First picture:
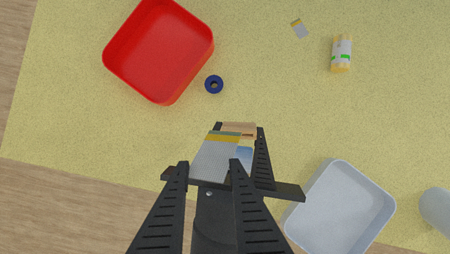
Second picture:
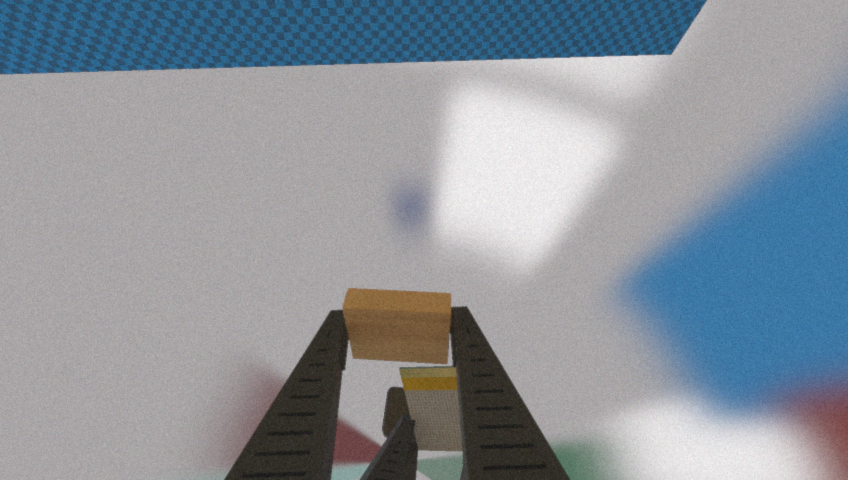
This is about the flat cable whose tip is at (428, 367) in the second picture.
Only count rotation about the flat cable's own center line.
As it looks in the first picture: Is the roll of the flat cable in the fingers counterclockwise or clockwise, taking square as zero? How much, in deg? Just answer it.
counterclockwise, 10 degrees
